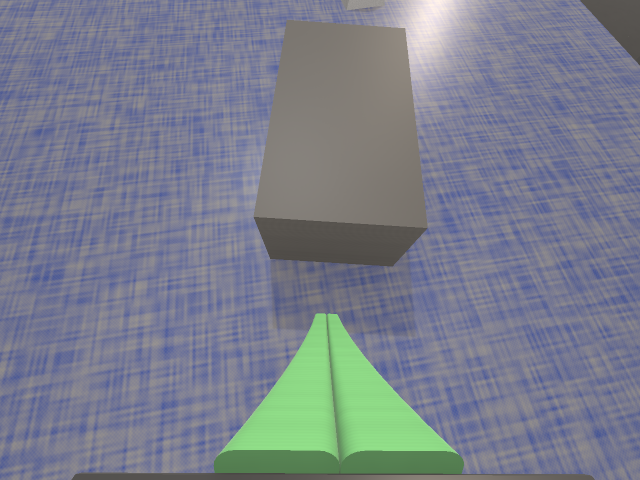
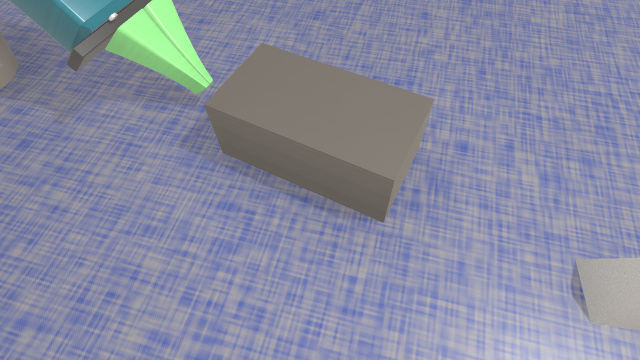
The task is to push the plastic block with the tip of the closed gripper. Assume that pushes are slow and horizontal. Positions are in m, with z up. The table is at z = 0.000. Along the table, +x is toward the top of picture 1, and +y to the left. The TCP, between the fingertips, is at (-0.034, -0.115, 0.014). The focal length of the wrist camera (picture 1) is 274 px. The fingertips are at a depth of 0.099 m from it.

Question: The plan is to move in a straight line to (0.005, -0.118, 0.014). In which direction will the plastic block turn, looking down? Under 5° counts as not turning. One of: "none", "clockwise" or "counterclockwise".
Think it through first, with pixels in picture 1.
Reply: The push goes from (325, 330) to (332, 231).
In picture 1, it goes mostly up.
The center of mass is at (338, 141). Projected to the push's height, it's at (337, 150).
The push's line passes through the center of mass.
Pushing up, through the center of mass, slides it with almost no turn.
Answer: none
